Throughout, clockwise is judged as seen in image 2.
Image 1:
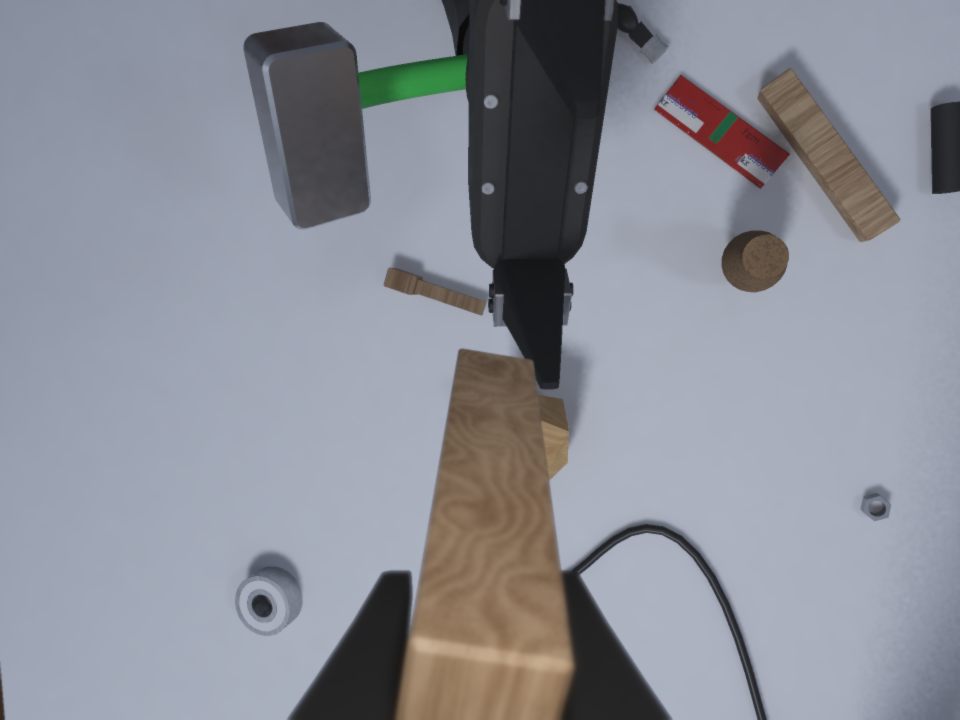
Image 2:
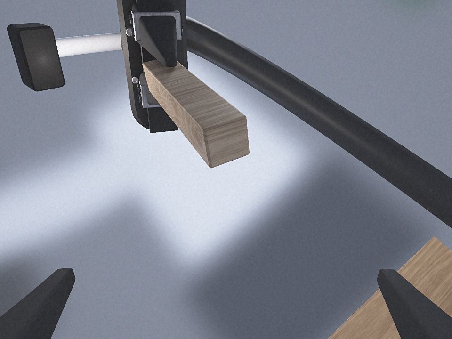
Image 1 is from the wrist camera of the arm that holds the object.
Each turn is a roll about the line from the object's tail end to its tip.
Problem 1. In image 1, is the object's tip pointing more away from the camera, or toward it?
Away
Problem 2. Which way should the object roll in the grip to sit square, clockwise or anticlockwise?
Clockwise
